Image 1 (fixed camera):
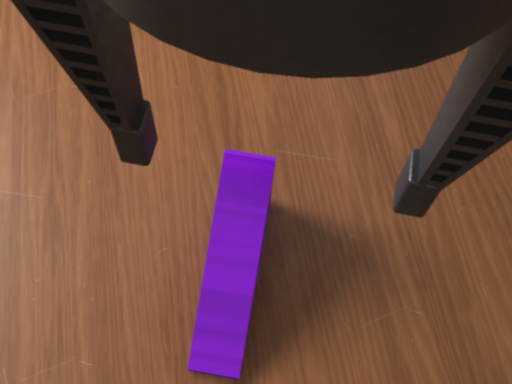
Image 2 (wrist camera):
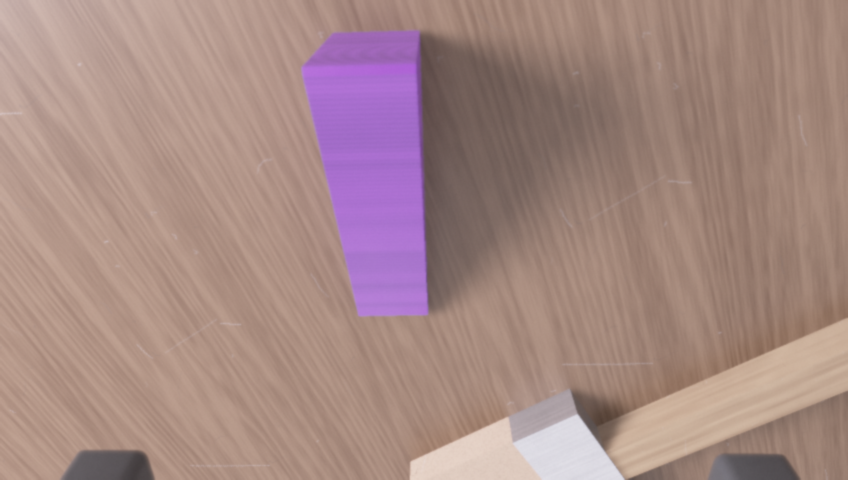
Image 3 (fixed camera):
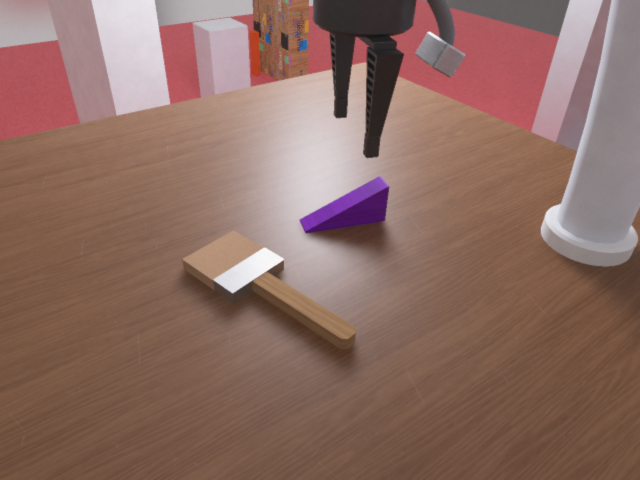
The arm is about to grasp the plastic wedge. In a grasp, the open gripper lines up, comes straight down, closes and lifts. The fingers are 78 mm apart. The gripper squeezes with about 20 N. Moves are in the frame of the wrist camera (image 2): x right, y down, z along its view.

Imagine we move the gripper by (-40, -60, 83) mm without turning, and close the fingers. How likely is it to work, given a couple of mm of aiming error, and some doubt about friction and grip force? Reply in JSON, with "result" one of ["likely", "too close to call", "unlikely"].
{"result": "too close to call"}

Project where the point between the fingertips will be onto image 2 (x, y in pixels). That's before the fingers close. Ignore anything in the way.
(287, 149)

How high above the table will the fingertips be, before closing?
8 mm

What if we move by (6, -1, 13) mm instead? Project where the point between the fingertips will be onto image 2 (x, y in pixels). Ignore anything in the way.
(465, 444)

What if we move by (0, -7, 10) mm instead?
(428, 409)

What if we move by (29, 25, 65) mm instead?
(540, 472)

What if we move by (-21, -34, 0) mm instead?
(279, 238)

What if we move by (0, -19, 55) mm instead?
(427, 305)
